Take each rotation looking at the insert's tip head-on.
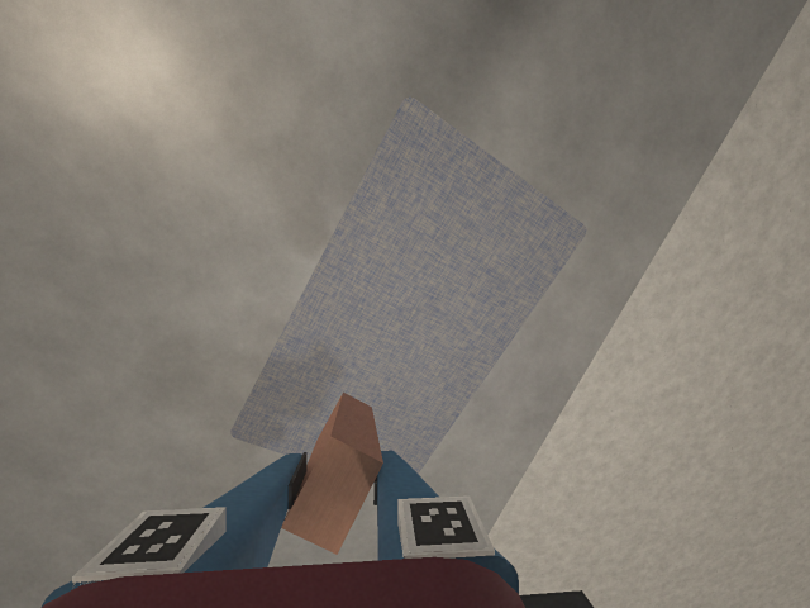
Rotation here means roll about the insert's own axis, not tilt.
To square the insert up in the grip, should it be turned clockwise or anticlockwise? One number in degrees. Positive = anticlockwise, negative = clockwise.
-28

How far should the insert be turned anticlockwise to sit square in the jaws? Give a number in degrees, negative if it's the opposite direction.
-28
